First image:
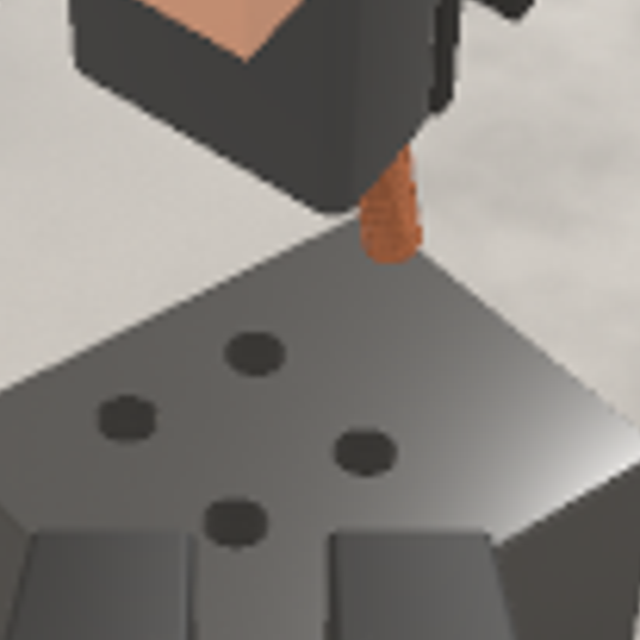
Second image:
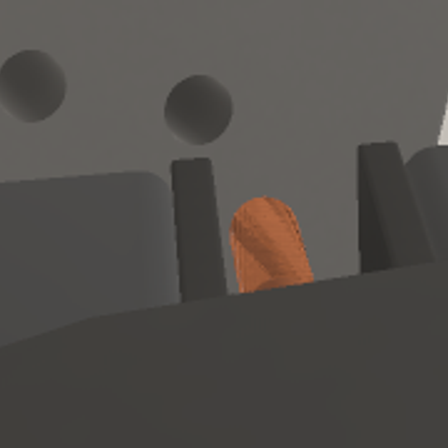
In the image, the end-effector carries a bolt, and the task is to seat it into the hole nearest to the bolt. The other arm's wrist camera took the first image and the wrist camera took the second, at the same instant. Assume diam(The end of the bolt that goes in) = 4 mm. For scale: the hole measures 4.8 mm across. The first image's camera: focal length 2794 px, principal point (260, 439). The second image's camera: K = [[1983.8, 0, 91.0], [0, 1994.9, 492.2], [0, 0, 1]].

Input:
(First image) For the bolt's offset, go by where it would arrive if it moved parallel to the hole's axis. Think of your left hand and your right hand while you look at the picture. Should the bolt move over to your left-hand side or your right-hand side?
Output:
It should move over to the left-hand side.

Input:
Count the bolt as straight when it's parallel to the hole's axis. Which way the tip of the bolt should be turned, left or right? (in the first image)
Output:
It should be turned to the left.

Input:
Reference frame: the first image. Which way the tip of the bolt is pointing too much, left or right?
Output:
It points too much to the right.

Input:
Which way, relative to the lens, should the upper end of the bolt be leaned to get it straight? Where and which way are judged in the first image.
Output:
Away from the lens

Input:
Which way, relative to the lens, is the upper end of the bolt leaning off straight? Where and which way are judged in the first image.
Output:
Toward the lens

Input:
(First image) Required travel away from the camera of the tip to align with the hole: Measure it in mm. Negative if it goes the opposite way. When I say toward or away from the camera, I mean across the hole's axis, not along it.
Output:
+3

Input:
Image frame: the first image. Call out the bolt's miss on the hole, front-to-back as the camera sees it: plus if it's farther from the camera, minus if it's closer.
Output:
-3 mm
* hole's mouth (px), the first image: (365, 452)
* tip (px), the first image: (392, 242)
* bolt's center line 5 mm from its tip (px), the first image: (385, 191)
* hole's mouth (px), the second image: (198, 110)
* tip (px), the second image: (263, 229)
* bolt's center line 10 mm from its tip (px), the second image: (274, 278)
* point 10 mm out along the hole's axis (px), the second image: (239, 143)
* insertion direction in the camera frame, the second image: [-0.21, -0.38, 0.90]
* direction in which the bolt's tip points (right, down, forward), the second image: [0.02, -0.38, 0.92]
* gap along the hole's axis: 22 mm
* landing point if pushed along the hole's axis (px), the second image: (170, 144)
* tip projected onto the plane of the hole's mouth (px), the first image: (371, 481)

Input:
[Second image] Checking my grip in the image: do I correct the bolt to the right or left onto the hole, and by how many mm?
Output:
Right, 2 mm
